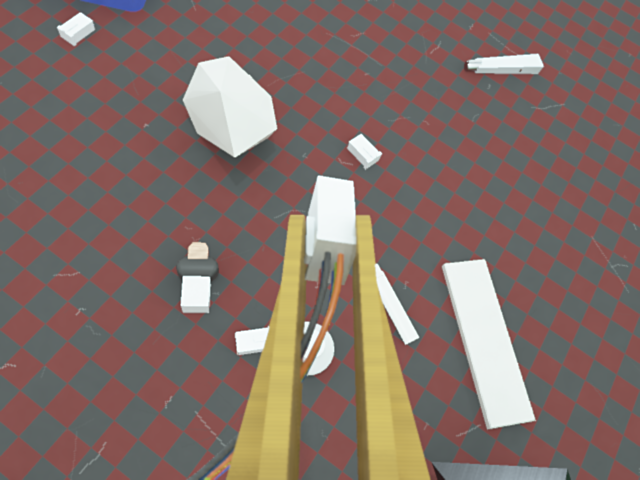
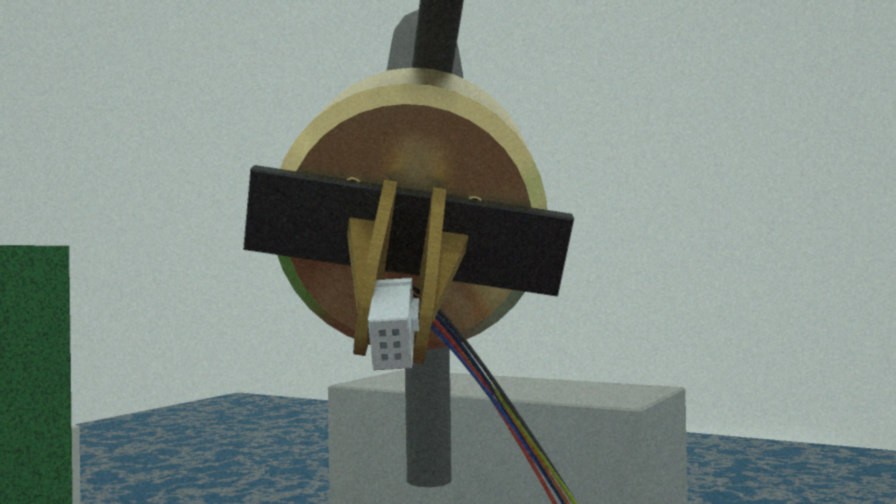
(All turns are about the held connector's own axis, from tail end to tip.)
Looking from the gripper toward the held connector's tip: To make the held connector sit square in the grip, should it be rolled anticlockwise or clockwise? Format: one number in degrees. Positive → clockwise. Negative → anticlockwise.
-12
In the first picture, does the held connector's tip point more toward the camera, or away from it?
away
